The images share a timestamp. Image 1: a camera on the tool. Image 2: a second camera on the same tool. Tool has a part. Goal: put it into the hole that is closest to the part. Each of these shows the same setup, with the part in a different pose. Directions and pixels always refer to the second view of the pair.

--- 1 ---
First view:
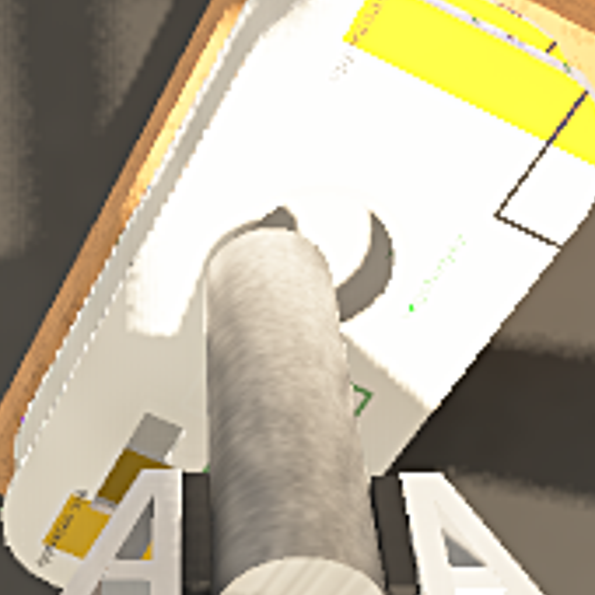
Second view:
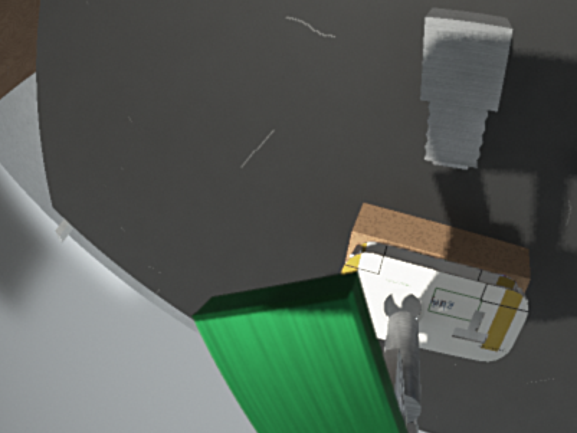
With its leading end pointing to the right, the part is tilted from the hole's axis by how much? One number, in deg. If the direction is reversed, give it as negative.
-2
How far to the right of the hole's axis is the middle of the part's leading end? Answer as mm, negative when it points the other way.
1.3

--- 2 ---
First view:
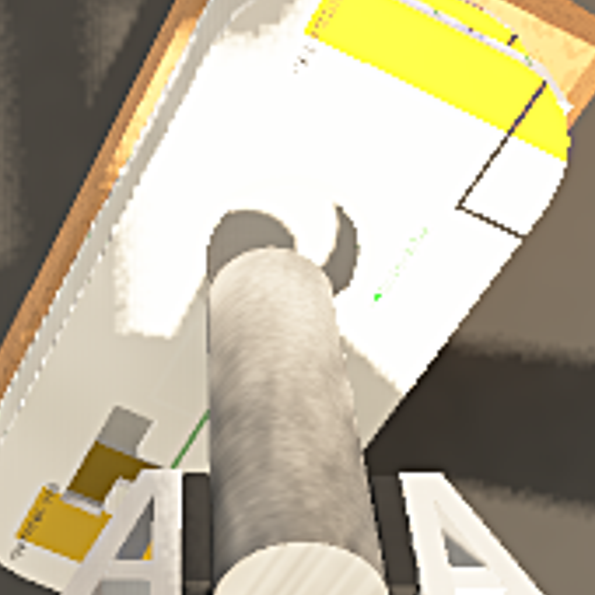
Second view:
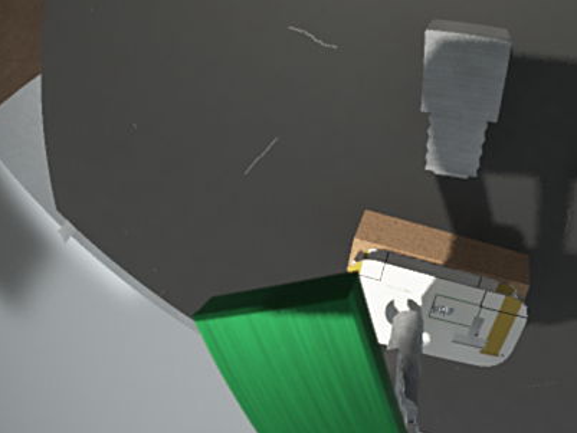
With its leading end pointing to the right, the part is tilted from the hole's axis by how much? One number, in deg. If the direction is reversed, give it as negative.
1
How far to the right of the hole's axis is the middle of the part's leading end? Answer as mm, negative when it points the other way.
2.8

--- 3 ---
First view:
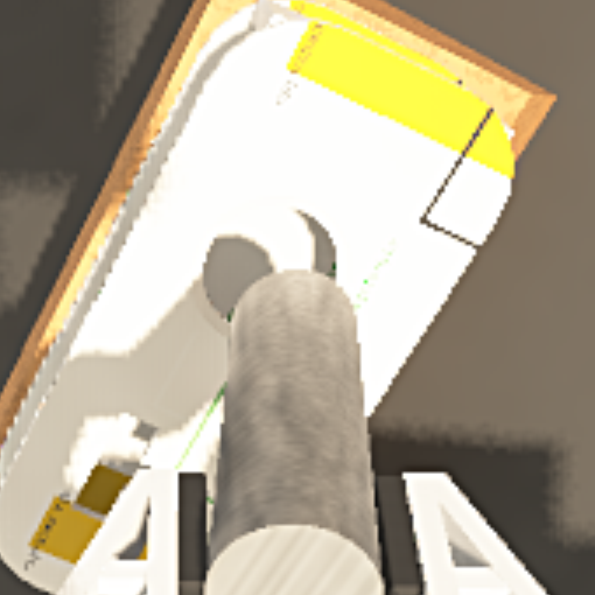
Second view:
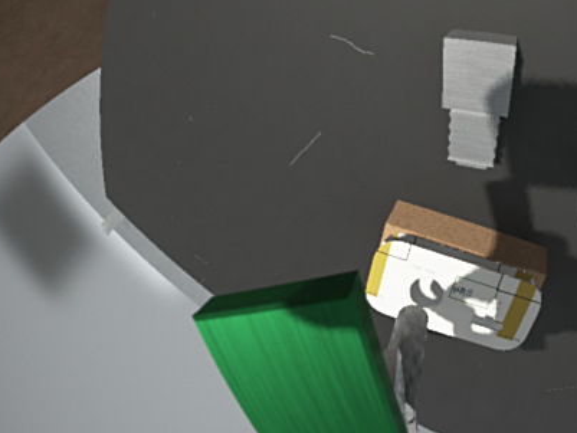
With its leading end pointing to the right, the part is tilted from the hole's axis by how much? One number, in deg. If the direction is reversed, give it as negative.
-5
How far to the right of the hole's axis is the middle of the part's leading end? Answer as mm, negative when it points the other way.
-1.9
